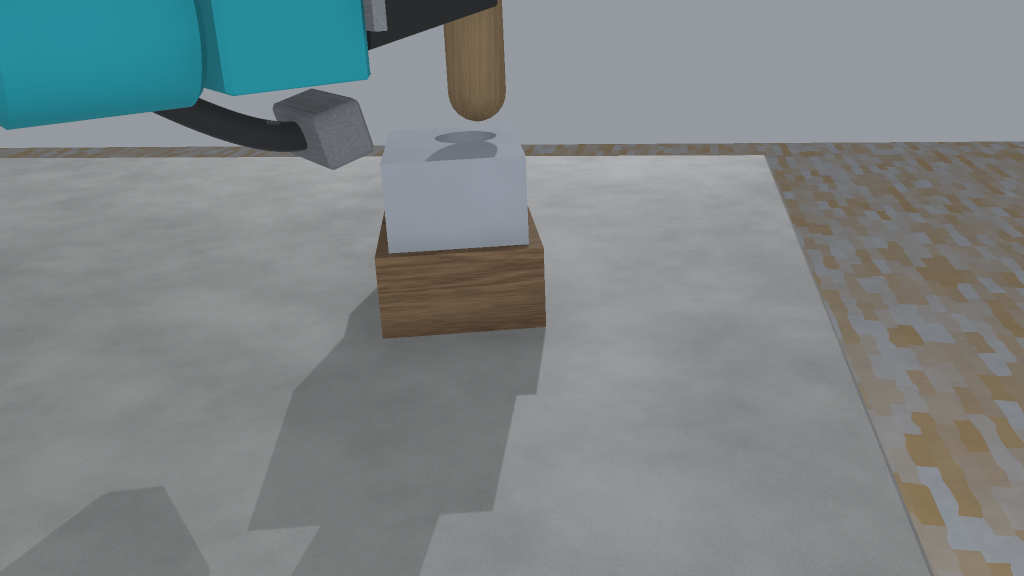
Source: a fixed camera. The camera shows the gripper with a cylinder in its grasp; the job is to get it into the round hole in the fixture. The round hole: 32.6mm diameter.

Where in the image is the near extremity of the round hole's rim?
[465, 142]

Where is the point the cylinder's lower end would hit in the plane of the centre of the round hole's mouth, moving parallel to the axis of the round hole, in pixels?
[479, 136]

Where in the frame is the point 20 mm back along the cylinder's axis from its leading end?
[476, 81]

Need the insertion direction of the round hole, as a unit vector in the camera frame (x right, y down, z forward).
[0.04, 0.93, 0.35]

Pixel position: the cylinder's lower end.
[478, 120]

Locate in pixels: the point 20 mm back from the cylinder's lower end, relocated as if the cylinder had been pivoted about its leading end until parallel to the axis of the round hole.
[476, 81]

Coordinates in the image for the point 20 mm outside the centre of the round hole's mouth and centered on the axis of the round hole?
[463, 98]

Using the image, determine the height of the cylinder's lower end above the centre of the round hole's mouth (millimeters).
9 mm

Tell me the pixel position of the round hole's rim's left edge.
[434, 138]

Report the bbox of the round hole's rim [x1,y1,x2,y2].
[435, 131, 496, 143]

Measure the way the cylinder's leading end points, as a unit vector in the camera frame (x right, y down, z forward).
[0.04, 0.93, 0.35]

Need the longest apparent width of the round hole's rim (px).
61 px

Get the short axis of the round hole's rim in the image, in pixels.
12 px

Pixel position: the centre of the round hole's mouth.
[465, 136]

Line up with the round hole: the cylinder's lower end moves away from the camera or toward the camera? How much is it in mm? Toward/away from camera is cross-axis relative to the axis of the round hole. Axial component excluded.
Unclear from this view: somewhere between 3 mm toward and 9 mm away. A closer look or another angle would help.

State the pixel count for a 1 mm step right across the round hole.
1.9
